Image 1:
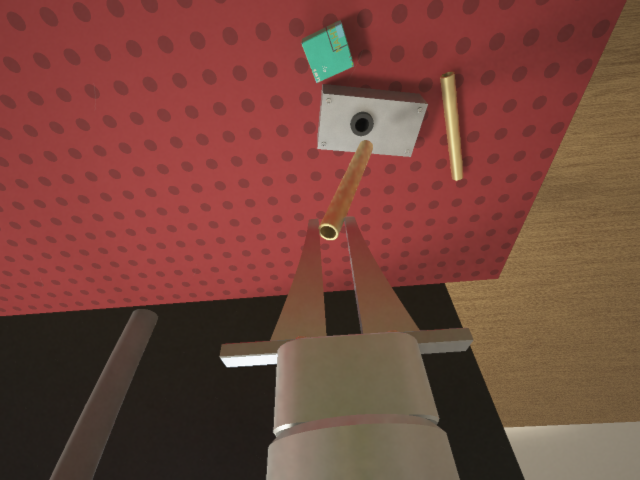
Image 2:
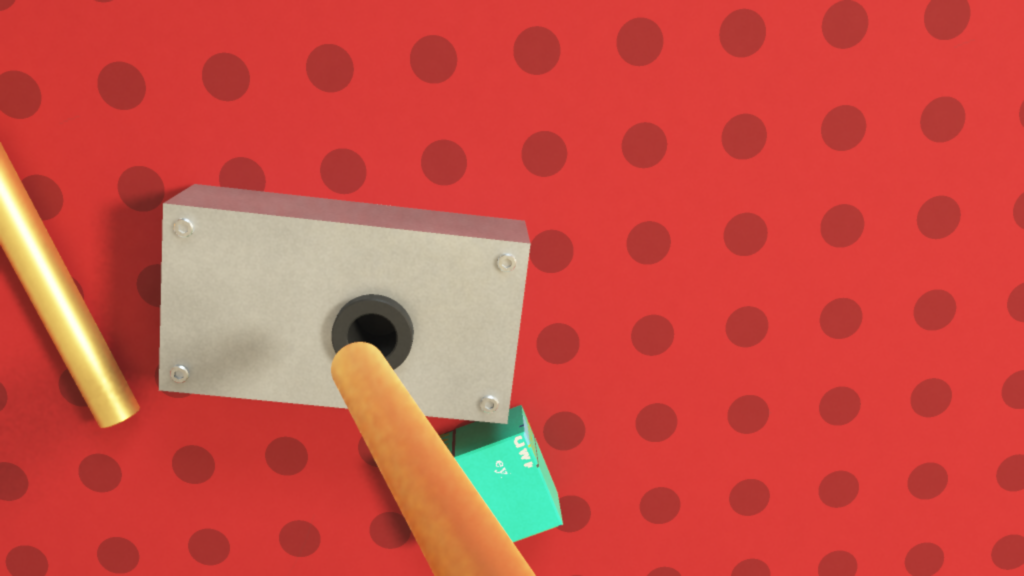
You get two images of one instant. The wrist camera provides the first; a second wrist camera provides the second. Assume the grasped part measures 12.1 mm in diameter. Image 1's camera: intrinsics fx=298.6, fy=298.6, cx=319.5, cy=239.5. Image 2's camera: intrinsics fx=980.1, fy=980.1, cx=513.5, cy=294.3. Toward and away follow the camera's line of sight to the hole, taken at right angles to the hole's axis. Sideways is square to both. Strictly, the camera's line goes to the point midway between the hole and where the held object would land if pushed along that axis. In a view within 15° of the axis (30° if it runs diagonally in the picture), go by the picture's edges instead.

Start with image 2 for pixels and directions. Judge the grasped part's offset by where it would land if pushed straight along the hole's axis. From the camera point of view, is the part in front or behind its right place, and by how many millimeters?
In front, 4.5 mm
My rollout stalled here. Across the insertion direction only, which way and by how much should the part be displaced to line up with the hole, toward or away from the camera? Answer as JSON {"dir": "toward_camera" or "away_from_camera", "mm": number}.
{"dir": "away_from_camera", "mm": 4.5}
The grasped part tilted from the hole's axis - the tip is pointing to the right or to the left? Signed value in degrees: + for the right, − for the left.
-17
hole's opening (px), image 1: [362, 125]
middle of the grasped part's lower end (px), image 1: [365, 147]
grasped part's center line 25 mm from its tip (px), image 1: [359, 160]
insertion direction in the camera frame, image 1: [-0.01, -0.68, 0.74]
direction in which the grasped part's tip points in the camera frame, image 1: [0.30, -0.65, 0.70]
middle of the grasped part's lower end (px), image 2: [358, 367]
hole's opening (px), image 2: [371, 337]
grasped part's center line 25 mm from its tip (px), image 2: [383, 409]
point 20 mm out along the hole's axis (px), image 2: [363, 364]
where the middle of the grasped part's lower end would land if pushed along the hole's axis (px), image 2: [373, 320]
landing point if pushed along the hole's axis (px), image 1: [361, 130]
